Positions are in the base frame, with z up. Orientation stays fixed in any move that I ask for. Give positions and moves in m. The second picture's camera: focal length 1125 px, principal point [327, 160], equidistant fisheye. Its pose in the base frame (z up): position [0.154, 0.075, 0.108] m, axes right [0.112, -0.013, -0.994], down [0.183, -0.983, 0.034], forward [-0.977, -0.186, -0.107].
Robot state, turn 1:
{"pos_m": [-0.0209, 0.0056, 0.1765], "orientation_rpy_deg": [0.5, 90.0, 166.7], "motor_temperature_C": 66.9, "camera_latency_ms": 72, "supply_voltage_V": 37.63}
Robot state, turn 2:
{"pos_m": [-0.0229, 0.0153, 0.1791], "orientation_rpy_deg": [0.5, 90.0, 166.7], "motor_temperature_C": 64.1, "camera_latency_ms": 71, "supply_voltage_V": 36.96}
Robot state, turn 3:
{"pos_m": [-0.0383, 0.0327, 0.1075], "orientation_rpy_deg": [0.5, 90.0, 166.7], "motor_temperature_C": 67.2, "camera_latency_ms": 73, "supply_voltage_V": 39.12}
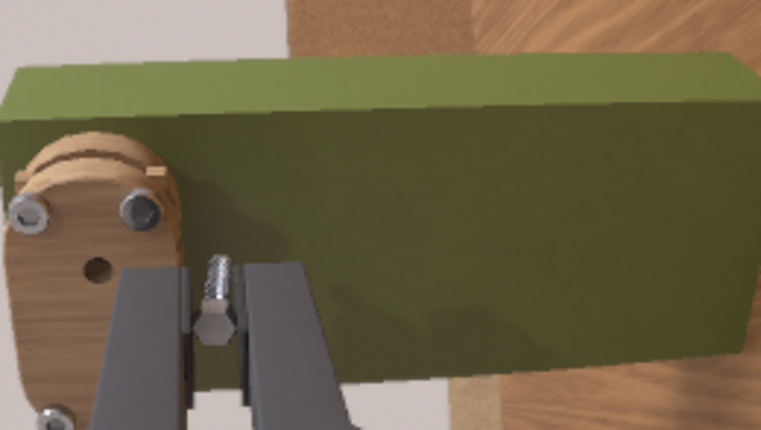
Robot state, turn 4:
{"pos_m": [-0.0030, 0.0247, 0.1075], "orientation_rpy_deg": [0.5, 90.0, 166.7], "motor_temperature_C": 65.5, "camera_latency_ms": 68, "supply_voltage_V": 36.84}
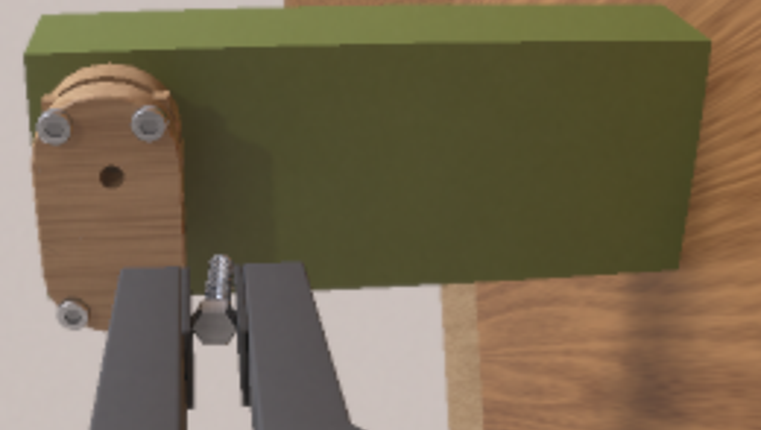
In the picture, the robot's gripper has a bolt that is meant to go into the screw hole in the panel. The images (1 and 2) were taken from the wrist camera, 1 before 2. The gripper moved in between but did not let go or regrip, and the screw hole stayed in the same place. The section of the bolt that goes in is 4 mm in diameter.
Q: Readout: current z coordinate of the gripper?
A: 0.1075
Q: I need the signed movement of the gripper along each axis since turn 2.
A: [0.0199, 0.0094, -0.0716]
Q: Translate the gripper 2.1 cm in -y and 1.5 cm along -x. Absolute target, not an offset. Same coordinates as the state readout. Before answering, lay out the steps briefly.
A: Now at [-0.0030, 0.0247, 0.1075]
Move by [-0.0150, -0.0210, 0.0000]
x: -0.0030 - 0.0150 = -0.0180
y: 0.0247 - 0.0210 = 0.0037
z: 0.1075 + 0.0000 = 0.1075
Final answer: [-0.0180, 0.0037, 0.1075]
